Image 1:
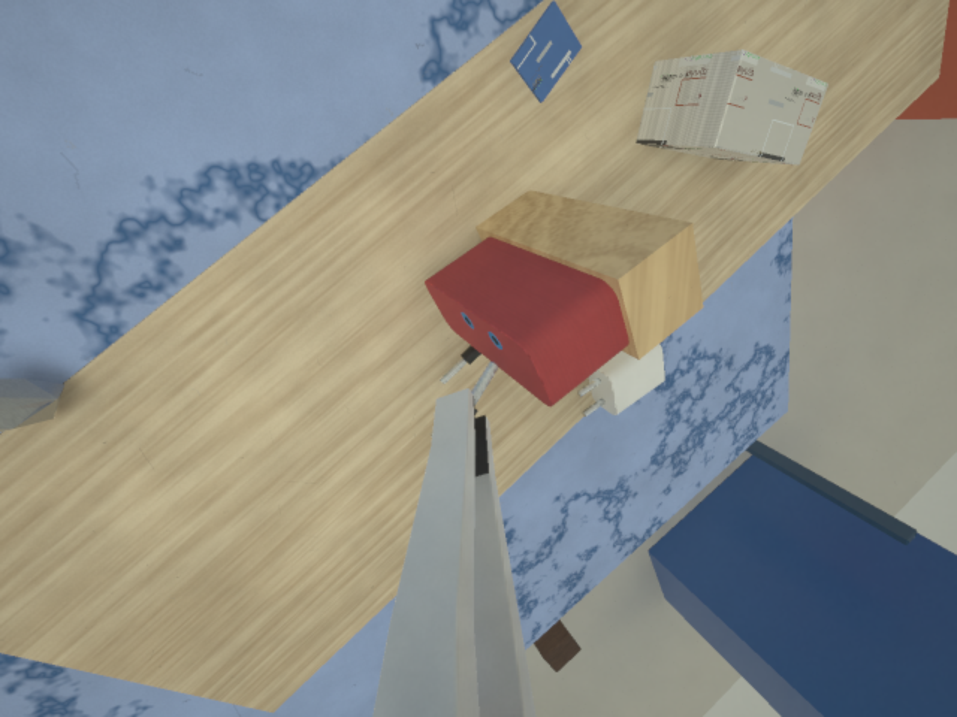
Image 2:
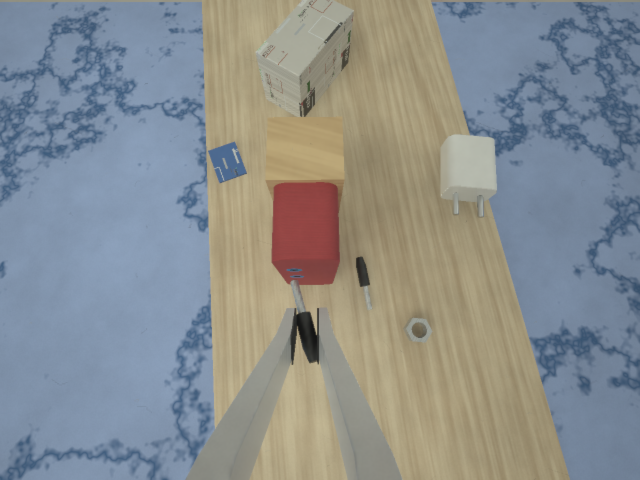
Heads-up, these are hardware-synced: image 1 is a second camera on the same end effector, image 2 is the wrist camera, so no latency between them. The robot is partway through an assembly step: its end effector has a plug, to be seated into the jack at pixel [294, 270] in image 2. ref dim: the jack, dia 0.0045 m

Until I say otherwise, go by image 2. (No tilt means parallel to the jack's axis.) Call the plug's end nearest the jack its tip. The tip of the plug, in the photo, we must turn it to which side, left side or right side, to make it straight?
right

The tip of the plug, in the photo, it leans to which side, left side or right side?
left

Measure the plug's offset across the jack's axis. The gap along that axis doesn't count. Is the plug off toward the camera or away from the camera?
toward the camera

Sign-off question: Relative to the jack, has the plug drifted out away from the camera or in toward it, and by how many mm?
In toward the camera, 10 mm

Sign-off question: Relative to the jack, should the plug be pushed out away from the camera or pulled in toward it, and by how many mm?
Out away from the camera, 10 mm

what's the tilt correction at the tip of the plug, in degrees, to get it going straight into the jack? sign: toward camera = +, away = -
+15°
